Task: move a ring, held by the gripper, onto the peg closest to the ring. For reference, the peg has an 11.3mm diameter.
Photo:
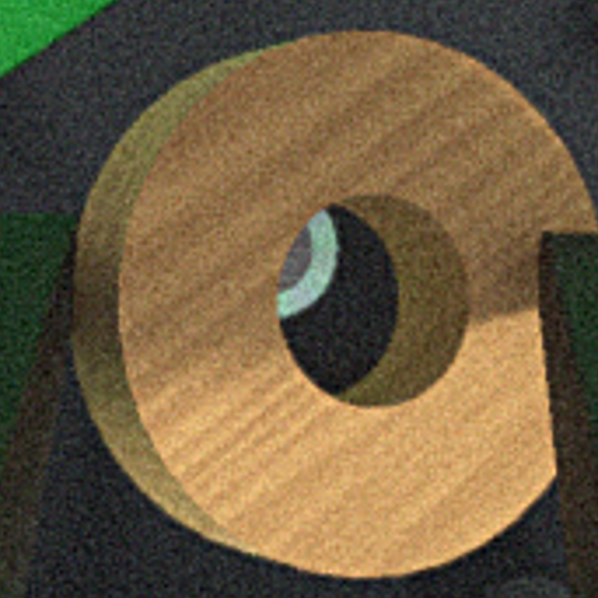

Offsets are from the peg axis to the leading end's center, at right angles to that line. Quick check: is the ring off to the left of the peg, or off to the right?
It's off to the right.
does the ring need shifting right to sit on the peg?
no
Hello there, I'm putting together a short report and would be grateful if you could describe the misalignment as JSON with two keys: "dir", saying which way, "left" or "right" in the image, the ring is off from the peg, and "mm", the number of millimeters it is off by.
{"dir": "right", "mm": 3.4}
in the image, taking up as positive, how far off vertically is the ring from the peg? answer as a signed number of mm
-3.8 mm
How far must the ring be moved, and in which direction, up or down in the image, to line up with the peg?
3.8 mm up
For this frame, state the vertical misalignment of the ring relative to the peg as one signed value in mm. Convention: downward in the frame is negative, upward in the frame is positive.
-3.8 mm
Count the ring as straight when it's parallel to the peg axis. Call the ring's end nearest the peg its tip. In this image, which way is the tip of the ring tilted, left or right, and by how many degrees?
Left, 24 degrees
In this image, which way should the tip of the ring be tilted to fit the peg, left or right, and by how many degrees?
Right, 24 degrees
